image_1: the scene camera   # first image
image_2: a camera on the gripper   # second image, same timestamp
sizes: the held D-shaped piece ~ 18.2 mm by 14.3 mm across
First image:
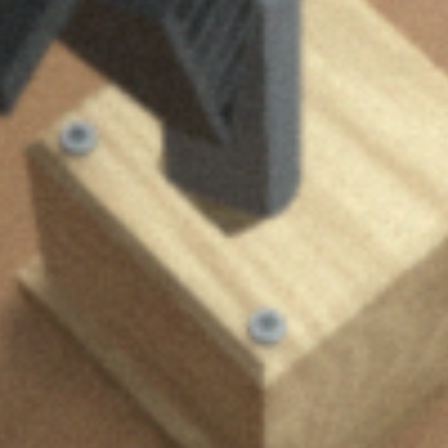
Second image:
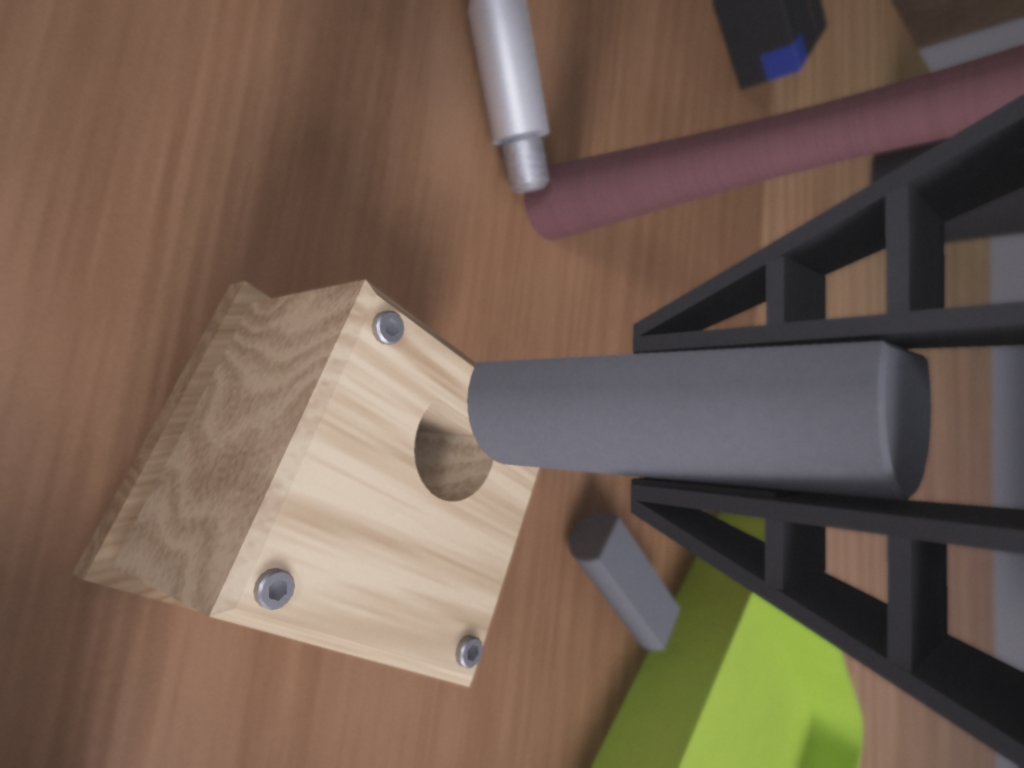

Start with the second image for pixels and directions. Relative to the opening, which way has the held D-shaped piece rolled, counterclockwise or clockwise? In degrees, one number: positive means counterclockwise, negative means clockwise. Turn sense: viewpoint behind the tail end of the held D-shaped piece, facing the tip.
25
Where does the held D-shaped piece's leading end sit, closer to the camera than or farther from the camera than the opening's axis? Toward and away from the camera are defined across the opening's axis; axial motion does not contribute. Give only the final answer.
Closer
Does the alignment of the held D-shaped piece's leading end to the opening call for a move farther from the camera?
Yes
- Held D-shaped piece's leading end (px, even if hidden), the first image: (234, 172)
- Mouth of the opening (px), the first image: (218, 179)
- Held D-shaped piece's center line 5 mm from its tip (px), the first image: (233, 152)
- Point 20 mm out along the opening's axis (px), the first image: (214, 103)
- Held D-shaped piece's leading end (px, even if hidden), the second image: (510, 401)
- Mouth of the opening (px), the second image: (457, 446)
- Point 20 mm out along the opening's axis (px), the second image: (548, 452)
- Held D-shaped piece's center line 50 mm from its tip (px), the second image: (895, 403)
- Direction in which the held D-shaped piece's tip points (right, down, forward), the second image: [-0.74, 0.02, 0.68]
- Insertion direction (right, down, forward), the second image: [-0.74, 0.02, 0.68]
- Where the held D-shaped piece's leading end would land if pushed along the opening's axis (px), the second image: (430, 401)
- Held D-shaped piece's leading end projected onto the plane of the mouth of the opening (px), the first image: (237, 238)
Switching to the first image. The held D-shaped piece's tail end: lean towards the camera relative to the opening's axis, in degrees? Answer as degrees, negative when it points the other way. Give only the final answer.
0
